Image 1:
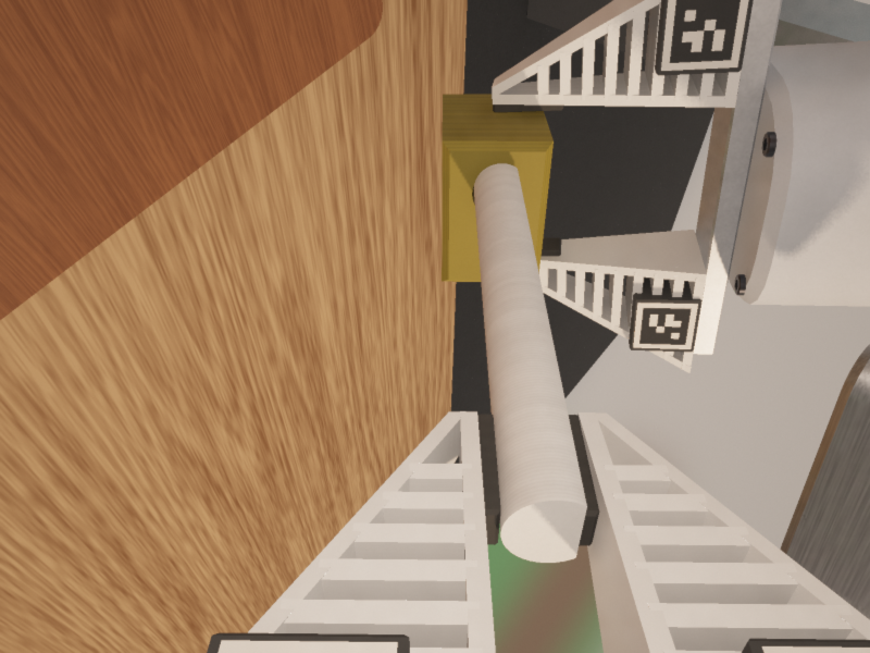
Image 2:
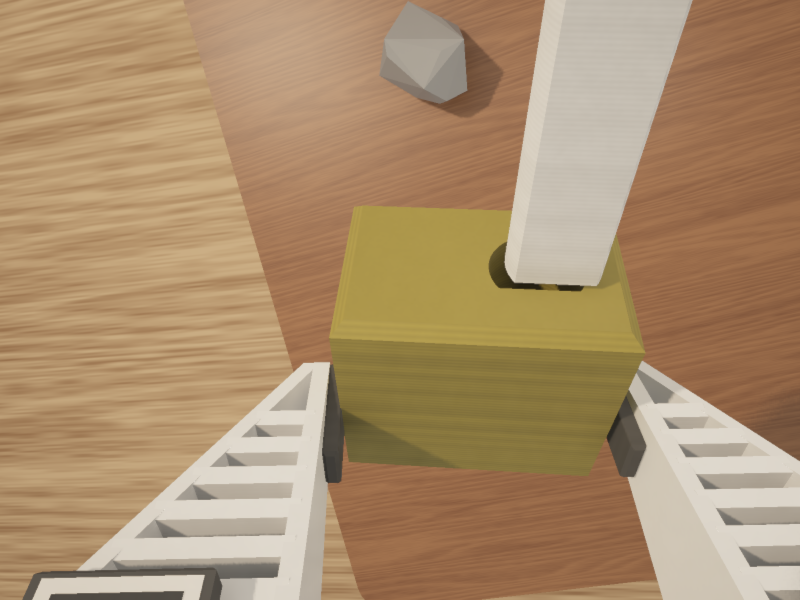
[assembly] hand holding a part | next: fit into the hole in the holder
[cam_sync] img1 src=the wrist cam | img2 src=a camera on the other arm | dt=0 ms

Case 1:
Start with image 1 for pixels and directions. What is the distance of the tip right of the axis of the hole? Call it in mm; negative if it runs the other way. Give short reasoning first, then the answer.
Tip at (500, 188), hole at (499, 193)
Gap along the axis ≈ 1.1 mm
Pushed straight in, it lands at (500, 186)
Its miss has a component of 2.1 px right
Scale that way ≈ 4.43 px/mm
Offset = 2.1 / 4.43 = 0.5 mm
=> +0.5
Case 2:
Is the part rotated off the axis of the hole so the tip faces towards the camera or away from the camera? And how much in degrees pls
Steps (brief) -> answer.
If it were straight, the part would be seen about 26° from end-on
It's seen about 26° from end-on
Its back end leans 26 - 26 = 0°
=> 0°
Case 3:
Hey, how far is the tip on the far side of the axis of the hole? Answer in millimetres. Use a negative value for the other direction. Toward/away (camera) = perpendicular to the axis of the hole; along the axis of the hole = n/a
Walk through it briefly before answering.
Image 1: tip at (500, 188), hole at (499, 193)
Image 2: tip at (552, 264), hole at (537, 269)
Let g be the gap along the axis, d the offset away from image 1's camera, and s the offset to the right in image 1
s ≈ 0.5 mm
In image 1 it looks -1.0 mm out along the axis: 0.45 g + 0.89 d = -1.0
In image 2 it looks 1.0 mm out along the axis: 0.72 g - 0.28 d - 0.64 s = 1.0
Solving: g = 1.2 mm, d = -1.7 mm
=> -1.7
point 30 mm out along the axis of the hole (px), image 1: (509, 263)
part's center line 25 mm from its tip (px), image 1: (509, 245)
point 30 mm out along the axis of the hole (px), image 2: (587, 35)
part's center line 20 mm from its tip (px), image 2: (586, 123)
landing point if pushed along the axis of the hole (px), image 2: (551, 270)
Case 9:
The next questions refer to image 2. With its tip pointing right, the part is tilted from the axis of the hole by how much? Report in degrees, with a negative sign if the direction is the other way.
0
